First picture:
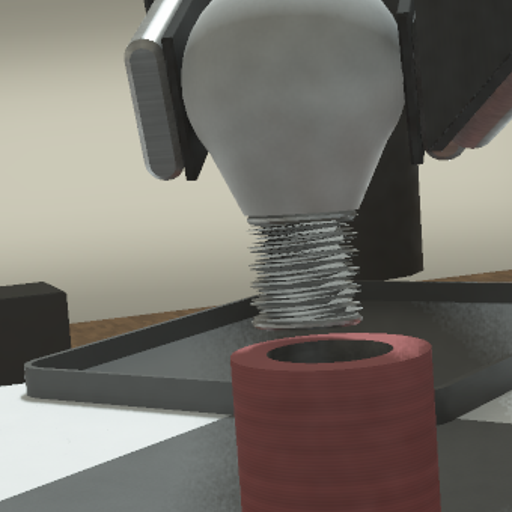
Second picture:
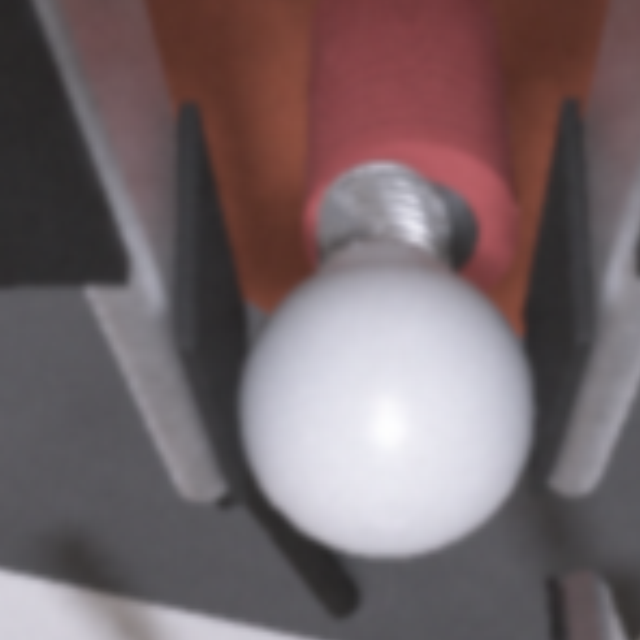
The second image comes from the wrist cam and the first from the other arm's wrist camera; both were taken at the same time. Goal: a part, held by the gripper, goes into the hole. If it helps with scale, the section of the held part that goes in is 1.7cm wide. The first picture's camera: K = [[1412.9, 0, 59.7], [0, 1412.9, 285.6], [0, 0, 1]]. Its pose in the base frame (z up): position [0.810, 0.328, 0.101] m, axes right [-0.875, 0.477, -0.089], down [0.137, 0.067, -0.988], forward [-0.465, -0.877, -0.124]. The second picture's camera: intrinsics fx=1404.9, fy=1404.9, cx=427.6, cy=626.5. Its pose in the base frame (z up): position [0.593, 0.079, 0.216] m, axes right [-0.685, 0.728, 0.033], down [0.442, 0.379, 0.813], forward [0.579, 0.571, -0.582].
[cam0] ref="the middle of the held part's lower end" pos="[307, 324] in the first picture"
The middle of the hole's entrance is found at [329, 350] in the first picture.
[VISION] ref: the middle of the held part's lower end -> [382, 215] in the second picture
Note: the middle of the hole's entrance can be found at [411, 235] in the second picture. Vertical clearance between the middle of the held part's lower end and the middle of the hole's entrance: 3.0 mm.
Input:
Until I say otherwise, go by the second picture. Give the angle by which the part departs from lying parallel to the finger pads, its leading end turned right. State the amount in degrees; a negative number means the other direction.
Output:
0

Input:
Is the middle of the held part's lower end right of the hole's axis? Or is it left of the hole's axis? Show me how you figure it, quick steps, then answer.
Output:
Leading end at [382, 215], hole at [411, 235]
Gap along the axis ≈ 3.0 mm
Pushed straight in, it lands at [381, 201]
Its miss has a component of 28.9 px left
Scale that way ≈ 7.51 px/mm
Offset = 28.9 / 7.51 = 3.8 mm
=> Left

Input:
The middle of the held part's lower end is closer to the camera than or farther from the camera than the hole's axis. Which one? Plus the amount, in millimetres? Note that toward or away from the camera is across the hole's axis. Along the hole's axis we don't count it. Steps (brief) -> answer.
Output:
The second picture: leading end at [382, 215], hole at [411, 235]
The first picture: leading end at [307, 324], hole at [329, 350]
Let g be the gap along the axis, d the offset away from the second picture's camera, and s the offset to the right in the second picture
s ≈ -3.8 mm
In the second picture it looks -2.6 mm out along the axis: 0.63 g + 0.78 d + 0.01 s = -2.6
In the first picture it looks 4.1 mm out along the axis: 0.98 g - 0.18 d - 0.02 s = 4.1
Solving: g = 3.1 mm, d = -5.7 mm
=> 5.7 mm closer

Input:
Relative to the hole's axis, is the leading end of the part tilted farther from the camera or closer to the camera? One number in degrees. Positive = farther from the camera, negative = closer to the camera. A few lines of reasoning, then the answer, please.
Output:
Leading end at [382, 215]
50 mm back along its center line: [389, 488]
If it were straight, that would be at [388, 509]
The difference has a component of 19.3 px closer to the camera
At about 6.04 px/mm, that's 19.3 / 6.04 = 3.2 mm
Its back end leans asin(3.2 / 50) = 4° that way, so its leading end points farther from the camera
=> 4
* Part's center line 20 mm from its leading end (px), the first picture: [299, 192]
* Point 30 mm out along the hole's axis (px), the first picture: [315, 146]
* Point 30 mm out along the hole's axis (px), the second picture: [418, 395]
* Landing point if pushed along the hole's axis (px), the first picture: [308, 344]

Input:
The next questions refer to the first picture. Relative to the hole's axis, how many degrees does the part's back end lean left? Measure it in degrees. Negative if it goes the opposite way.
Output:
-1

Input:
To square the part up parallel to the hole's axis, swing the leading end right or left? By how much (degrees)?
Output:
1 degree right
